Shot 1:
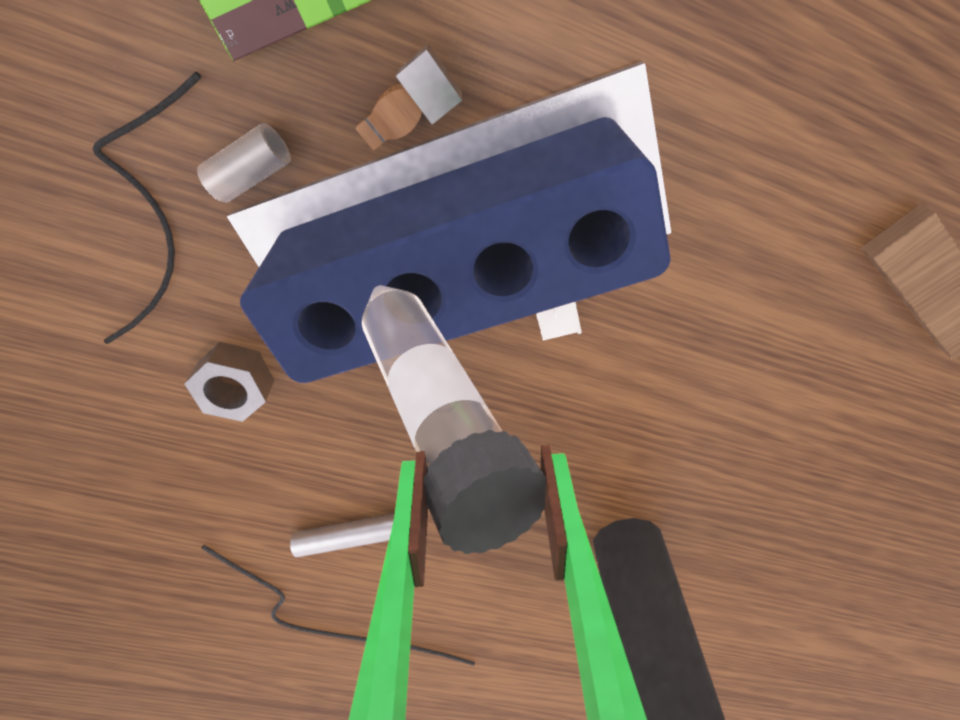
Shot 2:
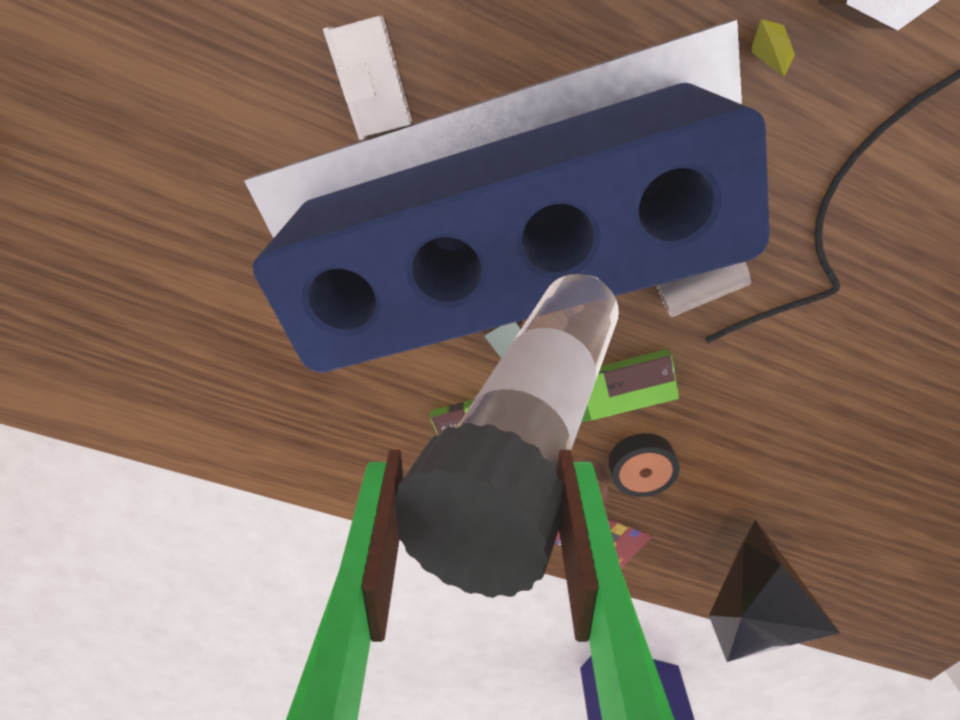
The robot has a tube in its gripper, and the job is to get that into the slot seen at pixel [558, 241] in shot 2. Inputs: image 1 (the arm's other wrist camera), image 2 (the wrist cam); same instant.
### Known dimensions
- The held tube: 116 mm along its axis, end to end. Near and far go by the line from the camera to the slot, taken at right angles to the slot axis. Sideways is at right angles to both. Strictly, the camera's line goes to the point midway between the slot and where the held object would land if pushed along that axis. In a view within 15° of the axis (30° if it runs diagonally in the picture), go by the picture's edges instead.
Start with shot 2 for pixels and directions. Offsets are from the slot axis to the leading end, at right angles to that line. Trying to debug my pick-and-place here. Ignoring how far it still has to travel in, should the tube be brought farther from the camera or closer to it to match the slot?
Closer
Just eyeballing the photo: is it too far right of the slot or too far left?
It's too far right.
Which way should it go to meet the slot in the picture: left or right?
Left
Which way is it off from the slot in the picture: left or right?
Right
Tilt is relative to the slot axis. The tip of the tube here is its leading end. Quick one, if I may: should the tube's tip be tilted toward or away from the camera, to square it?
Toward
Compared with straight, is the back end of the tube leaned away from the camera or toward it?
Toward the camera
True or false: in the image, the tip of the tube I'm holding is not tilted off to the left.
True
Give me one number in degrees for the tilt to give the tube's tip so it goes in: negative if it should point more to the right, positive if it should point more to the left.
+18°
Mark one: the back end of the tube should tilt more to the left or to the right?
right
